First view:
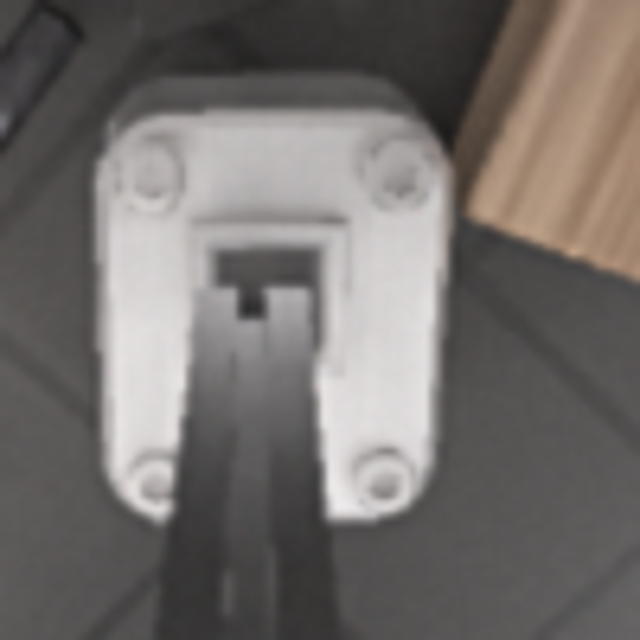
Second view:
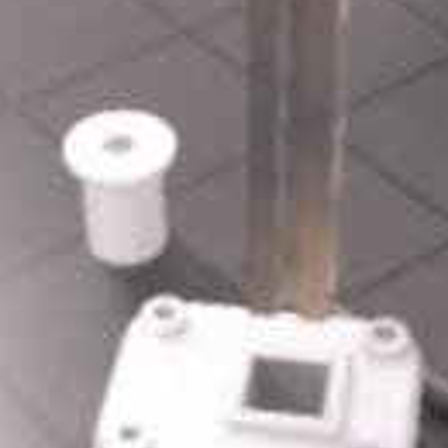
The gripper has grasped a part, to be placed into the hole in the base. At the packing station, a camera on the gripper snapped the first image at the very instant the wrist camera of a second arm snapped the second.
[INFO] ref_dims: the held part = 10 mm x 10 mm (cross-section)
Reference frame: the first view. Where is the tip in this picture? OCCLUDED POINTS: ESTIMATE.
[252, 344]
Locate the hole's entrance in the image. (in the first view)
[268, 304]
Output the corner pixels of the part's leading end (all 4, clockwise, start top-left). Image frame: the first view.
[196, 289], [308, 289], [306, 397], [197, 397]
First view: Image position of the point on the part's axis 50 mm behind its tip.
[248, 571]
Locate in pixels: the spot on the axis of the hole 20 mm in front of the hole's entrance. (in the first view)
[278, 368]
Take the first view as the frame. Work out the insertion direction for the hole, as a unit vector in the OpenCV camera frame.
[0.00, -0.47, 0.88]
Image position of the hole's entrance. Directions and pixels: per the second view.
[287, 381]
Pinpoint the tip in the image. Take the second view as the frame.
[292, 295]
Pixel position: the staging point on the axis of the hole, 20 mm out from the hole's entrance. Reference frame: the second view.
[288, 268]
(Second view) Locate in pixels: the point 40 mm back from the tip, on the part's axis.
[299, 23]
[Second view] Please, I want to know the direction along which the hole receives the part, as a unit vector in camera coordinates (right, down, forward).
[0.02, 0.74, 0.68]
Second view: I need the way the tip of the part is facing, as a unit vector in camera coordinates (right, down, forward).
[0.00, 0.76, 0.65]
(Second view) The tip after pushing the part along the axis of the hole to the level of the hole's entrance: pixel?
[292, 371]
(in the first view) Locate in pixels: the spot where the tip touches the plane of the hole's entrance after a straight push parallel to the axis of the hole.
[247, 302]
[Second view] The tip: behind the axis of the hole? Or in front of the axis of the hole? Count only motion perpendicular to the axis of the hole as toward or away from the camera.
behind
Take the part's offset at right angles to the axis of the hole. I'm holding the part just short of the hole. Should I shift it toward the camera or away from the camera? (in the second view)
I should shift it toward the camera.
